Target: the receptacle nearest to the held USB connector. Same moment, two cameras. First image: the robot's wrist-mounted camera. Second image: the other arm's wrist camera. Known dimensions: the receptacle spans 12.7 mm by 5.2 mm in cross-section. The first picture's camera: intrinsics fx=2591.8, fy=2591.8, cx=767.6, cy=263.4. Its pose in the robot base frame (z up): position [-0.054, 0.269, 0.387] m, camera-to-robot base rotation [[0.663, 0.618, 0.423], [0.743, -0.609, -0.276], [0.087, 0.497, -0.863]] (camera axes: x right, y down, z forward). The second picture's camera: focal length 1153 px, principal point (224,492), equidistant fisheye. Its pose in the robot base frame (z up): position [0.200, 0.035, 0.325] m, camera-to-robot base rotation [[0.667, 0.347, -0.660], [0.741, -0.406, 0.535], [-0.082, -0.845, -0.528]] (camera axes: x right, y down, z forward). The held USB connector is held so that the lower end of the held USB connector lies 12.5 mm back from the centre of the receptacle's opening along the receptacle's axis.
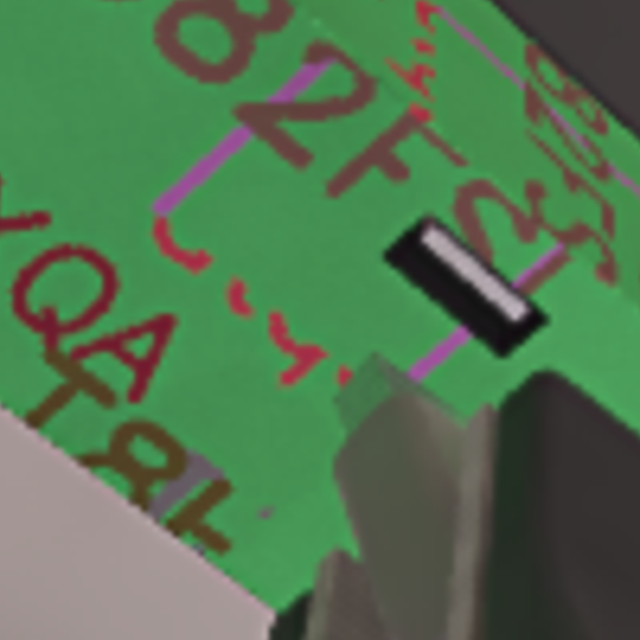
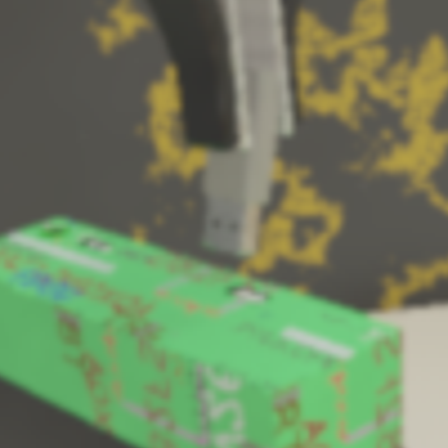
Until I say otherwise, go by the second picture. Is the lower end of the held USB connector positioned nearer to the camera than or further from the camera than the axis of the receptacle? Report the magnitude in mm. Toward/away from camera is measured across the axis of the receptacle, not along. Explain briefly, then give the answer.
The second picture: tip at (228,249), receptacle at (246,294)
The first picture: tip at (419,421), receptacle at (466,287)
Let g be the gap along the axis, d the offset away from the second picture's camera, and s the offset to the right in the second picture
s ≈ -3.3 mm
In the second picture it looks 10.4 mm out along the axis: 0.93 g + 0.38 d = 10.4
In the first picture it looks 9.3 mm out along the axis: 0.51 g - 0.86 d - 0.08 s = 9.3
Solving: g = 12.5 mm, d = -3.1 mm
Answer: 3.1 mm nearer

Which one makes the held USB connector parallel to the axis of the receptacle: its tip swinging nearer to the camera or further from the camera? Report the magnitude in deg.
11° further

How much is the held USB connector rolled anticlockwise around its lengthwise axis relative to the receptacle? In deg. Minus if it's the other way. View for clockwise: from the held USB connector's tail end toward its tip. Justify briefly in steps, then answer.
Across its tip, its midline runs from (209,244) to (248,255)
Matched to the receptacle, that would run from (211,244) to (246,255)
So it's rolled about 4° anticlockwise
Answer: 4

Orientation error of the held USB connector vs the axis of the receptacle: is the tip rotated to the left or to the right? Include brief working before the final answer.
Tip at (228,249)
30 mm back along its center line: (244,118)
If it were straight, that would be at (217,122)
The difference has a component of 27.4 px to the right
At about 4.57 px/mm, that's 27.4 / 4.57 = 6.0 mm
Its tail end leans asin(6.0 / 30) = 12° that way, so its tip points to the left
Answer: left

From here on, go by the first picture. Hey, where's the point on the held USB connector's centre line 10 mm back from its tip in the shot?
(443,477)

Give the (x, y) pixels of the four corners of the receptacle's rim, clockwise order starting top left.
(377,255), (429,210), (553,319), (502,361)

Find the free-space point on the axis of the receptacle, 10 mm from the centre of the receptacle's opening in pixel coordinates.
(464,360)

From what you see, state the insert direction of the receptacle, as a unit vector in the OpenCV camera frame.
[-0.09, -0.50, 0.86]

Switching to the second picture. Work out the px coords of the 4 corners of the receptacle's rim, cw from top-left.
(220,291), (236,284), (273,296), (257,303)

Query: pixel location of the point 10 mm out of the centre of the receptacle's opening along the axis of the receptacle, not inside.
(243,254)

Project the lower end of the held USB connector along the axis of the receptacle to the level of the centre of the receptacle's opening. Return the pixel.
(233,300)

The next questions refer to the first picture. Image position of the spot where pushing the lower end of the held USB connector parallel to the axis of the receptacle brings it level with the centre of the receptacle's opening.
(424,327)

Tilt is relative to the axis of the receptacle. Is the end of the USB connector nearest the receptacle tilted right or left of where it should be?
left
